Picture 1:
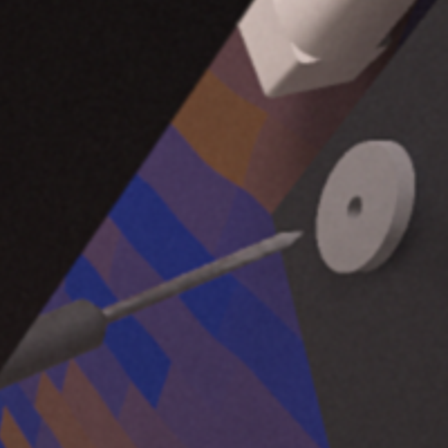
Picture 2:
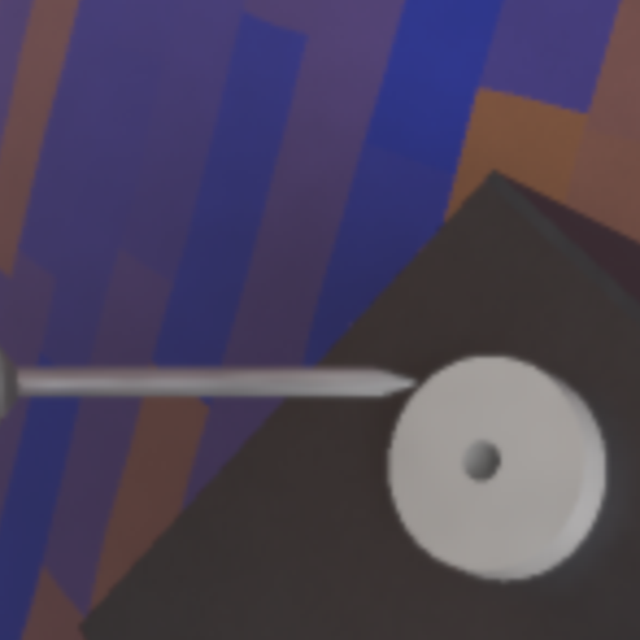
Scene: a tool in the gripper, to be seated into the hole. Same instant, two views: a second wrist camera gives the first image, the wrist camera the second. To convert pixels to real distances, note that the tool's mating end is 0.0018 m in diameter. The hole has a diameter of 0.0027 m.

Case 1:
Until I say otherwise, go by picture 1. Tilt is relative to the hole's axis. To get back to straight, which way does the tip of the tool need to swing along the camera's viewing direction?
Toward the camera

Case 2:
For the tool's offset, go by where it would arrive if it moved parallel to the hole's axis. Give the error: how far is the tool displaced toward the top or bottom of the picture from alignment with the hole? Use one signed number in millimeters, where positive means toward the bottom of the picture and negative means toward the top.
+3 mm

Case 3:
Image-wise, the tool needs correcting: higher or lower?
Higher

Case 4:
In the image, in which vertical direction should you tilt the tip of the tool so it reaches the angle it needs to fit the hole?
Down

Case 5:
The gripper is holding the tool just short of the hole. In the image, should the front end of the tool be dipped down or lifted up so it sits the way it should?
down

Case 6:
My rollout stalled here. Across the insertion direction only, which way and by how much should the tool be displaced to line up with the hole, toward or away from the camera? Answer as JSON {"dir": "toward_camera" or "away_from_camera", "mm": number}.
{"dir": "toward_camera", "mm": 5}

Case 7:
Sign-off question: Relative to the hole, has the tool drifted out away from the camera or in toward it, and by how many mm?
Out away from the camera, 5 mm

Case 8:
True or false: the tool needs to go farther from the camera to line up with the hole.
False
